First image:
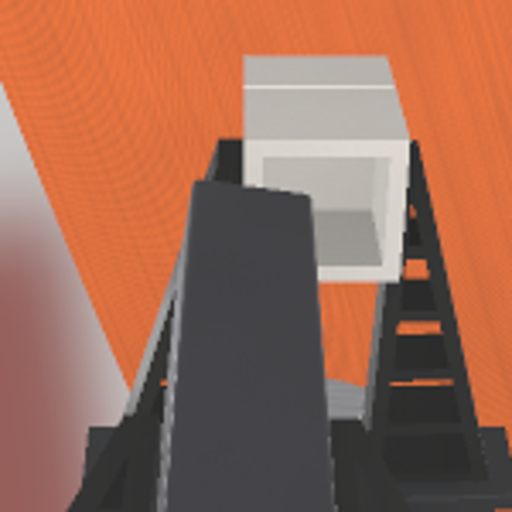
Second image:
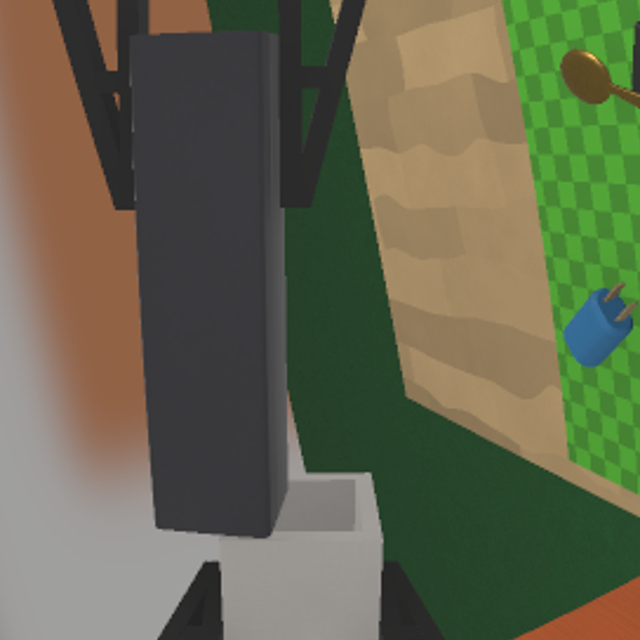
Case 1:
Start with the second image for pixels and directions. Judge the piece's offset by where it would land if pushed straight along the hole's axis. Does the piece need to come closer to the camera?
No.
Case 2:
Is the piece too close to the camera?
Yes.
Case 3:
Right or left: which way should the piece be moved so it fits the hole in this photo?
right
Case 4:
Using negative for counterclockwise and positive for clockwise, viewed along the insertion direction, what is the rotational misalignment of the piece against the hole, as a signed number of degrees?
+9°
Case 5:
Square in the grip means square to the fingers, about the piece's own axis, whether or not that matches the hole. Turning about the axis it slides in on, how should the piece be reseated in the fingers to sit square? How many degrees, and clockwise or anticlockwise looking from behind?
9 degrees anticlockwise
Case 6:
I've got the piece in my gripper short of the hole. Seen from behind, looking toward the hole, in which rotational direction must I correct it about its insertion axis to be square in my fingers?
Counter-clockwise
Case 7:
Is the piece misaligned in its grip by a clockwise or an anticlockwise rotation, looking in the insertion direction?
Clockwise
